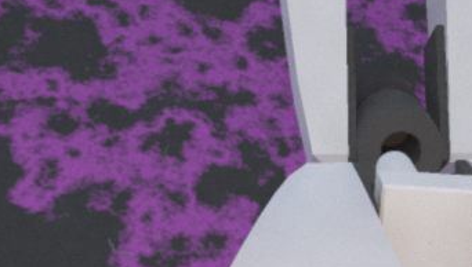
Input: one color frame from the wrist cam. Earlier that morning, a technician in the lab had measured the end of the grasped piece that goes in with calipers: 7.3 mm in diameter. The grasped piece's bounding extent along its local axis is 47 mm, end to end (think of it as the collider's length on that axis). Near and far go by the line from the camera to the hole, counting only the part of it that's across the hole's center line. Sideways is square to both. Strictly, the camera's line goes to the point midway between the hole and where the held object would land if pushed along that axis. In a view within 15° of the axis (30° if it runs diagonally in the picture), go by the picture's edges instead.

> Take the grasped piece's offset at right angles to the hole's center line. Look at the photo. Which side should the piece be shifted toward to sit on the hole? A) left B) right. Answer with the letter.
B
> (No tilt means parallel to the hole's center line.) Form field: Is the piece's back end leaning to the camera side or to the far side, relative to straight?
The back end leans 4° to the camera side.
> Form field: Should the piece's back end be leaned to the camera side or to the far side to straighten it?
The back end should be leaned 4° to the far side.
